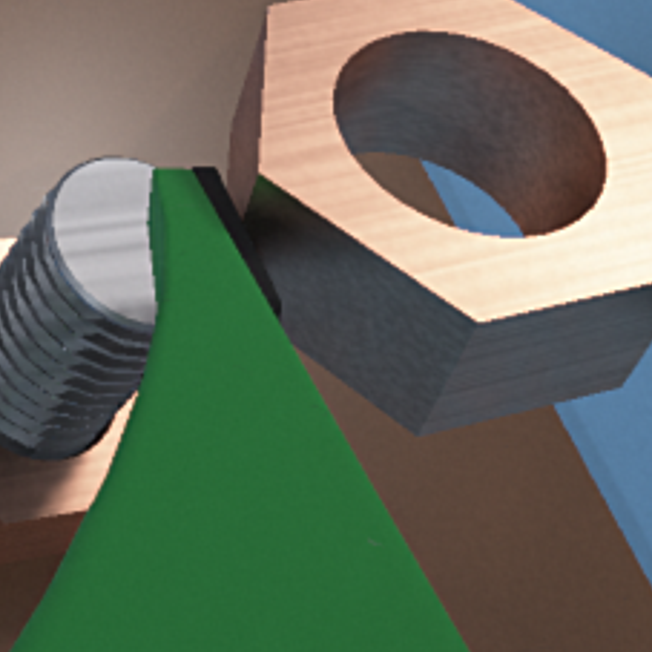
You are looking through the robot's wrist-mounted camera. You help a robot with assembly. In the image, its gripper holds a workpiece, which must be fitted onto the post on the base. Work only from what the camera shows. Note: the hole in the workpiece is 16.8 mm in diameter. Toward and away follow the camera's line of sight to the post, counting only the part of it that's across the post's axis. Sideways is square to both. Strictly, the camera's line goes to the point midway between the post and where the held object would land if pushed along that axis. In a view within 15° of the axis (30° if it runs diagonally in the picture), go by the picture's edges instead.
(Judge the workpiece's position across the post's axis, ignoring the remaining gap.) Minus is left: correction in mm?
-14 mm

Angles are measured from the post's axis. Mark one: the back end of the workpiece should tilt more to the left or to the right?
right

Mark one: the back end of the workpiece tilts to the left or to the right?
left
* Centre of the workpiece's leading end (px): [411, 249]
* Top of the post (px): [139, 238]
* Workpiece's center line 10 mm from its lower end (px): [451, 162]
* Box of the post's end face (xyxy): [53, 158, 225, 324]
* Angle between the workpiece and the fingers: 64°
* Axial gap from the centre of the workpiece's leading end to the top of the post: 18 mm
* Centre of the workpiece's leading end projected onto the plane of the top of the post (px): [298, 351]
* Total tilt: 14°
